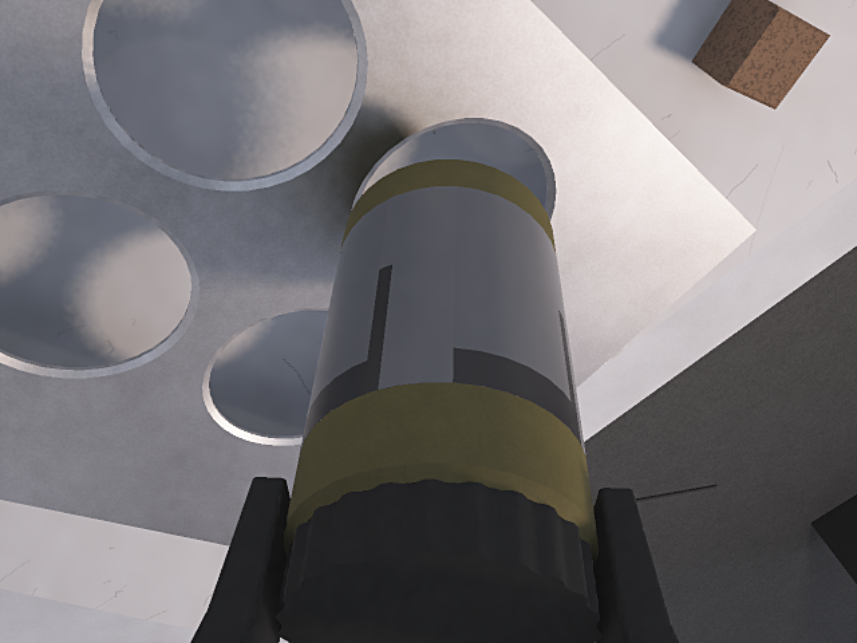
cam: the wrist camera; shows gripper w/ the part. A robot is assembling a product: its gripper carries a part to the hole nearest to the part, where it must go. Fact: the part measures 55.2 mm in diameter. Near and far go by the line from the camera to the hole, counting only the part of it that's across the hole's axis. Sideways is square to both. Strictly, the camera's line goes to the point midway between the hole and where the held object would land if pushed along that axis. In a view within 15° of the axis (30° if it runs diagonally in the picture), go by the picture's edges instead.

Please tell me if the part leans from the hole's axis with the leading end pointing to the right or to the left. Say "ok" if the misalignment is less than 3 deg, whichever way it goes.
right
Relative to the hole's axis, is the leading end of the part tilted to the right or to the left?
right
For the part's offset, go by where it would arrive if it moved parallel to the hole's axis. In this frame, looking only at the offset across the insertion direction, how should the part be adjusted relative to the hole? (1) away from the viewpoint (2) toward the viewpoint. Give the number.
1
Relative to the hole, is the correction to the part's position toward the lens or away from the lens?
Away from the lens
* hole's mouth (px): (455, 218)
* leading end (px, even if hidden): (448, 246)
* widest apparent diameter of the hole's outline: 203 px
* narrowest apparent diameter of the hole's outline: 159 px
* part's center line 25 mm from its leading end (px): (446, 309)
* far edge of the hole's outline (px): (488, 282)
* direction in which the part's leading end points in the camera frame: [0.03, -0.68, 0.73]
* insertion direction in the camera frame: [-0.28, -0.65, 0.71]
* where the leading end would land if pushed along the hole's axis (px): (430, 210)
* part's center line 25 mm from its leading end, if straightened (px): (479, 306)
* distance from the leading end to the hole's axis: 8.5 mm
